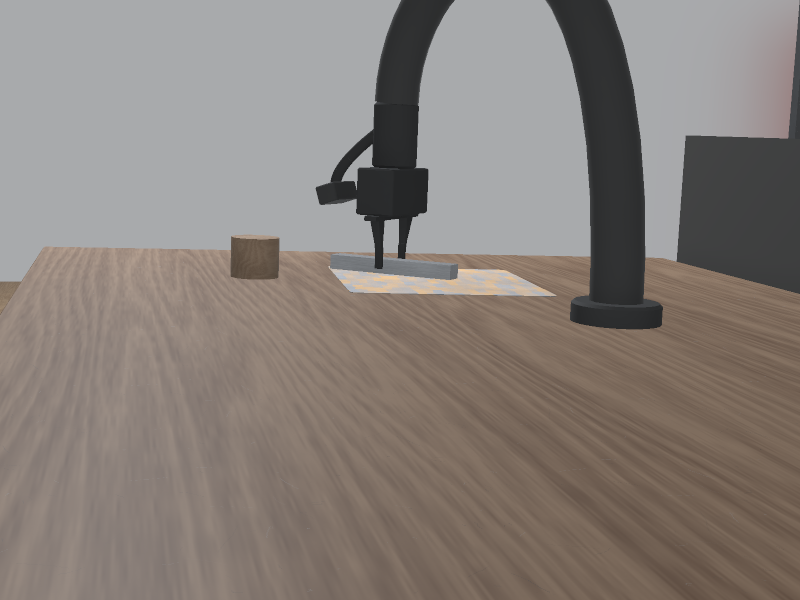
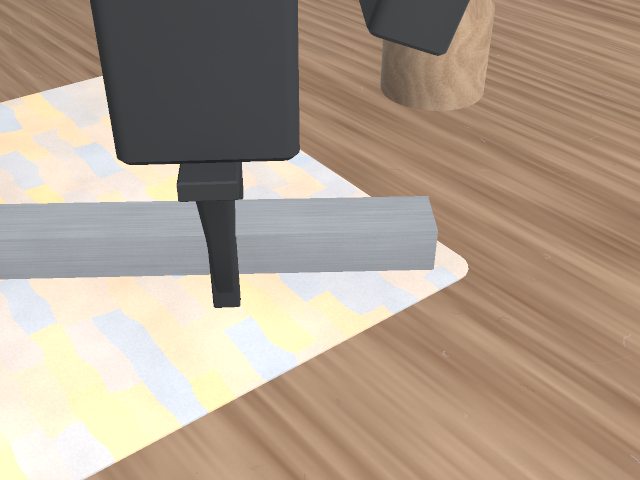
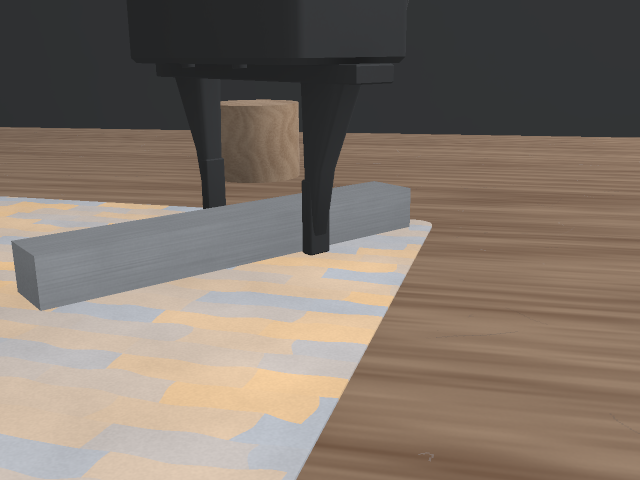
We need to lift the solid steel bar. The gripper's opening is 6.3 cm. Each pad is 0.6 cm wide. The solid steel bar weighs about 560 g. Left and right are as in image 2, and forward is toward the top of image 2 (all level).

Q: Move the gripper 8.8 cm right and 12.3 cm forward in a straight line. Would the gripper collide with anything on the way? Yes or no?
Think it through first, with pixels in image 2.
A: Path of the gripper's tip: (230, 245) to (425, 103)
Height above the table: 0.8 cm to 0.8 cm
After 3.1 cm, a finger hits the solid steel bar at (293, 233).
Answer: Yes
